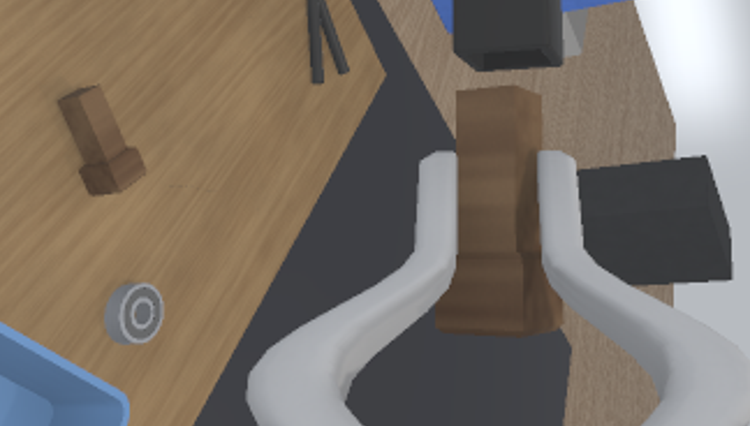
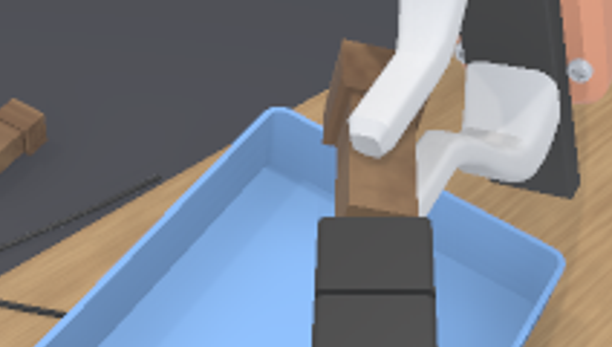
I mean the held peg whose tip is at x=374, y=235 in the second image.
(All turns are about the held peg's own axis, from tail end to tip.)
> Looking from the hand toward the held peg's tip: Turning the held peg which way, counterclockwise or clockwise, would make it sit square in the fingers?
clockwise

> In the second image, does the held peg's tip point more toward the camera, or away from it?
toward
